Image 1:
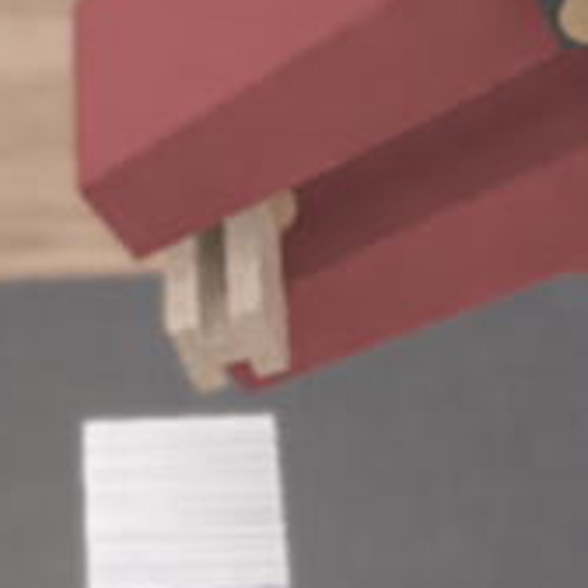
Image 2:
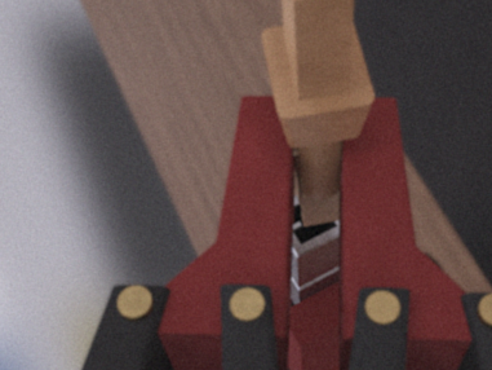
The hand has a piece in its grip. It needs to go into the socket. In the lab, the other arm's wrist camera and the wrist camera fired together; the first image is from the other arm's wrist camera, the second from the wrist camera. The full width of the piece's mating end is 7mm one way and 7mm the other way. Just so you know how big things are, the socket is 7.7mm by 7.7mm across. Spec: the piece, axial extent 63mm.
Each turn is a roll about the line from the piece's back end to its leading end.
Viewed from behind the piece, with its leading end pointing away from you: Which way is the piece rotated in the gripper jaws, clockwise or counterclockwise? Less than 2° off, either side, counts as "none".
counterclockwise
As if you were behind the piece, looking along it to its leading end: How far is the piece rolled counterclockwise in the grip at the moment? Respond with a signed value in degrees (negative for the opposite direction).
+12
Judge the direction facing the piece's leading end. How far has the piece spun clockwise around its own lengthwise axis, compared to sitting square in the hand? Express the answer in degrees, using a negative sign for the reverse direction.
+12
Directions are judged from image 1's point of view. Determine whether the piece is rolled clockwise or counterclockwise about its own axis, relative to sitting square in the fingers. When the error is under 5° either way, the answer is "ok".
clockwise
